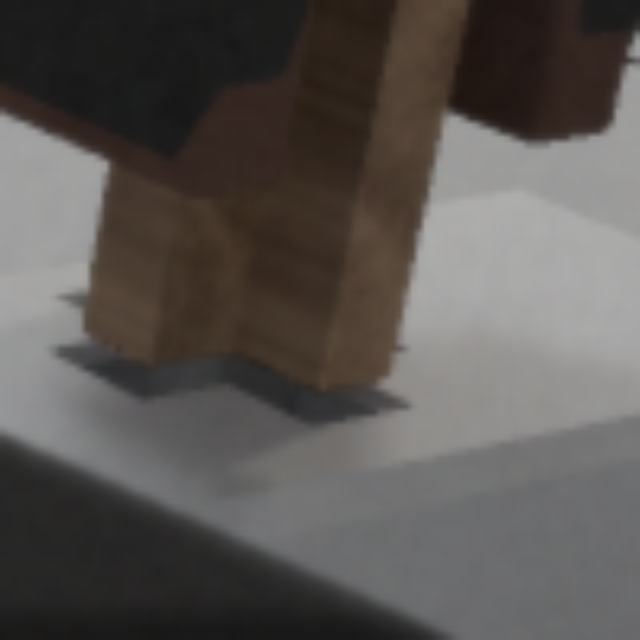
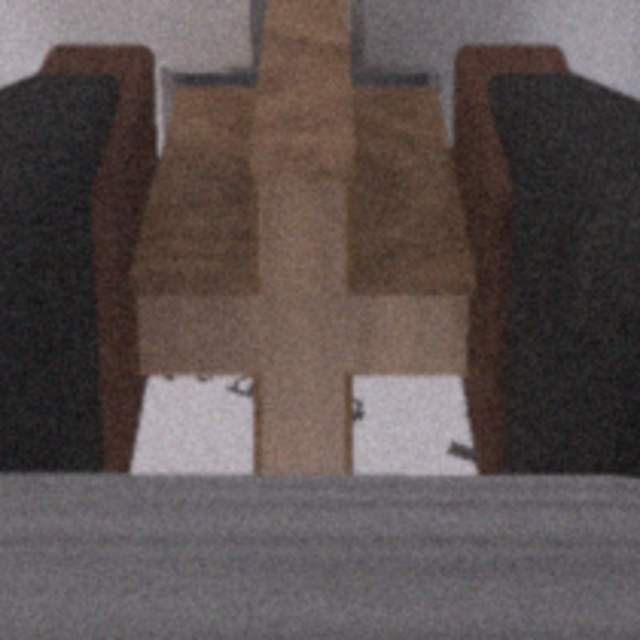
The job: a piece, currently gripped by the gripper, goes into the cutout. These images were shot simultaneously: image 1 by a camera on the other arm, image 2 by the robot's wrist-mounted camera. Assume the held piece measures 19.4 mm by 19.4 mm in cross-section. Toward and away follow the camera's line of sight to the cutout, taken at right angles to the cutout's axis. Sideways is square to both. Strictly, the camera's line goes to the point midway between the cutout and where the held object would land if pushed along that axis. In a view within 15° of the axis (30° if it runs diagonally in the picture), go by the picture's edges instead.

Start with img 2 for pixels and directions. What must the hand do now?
It's lined up and straight, so guide it straight in.
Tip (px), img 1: (233, 333)
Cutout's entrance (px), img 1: (229, 349)
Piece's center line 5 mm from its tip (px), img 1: (248, 257)
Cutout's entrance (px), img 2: (307, 118)
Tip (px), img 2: (307, 121)
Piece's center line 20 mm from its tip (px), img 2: (305, 225)
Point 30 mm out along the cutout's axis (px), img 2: (305, 284)
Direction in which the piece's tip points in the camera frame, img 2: [0.02, -0.35, 0.94]
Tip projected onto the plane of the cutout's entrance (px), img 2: (307, 116)
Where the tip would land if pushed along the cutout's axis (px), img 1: (230, 350)
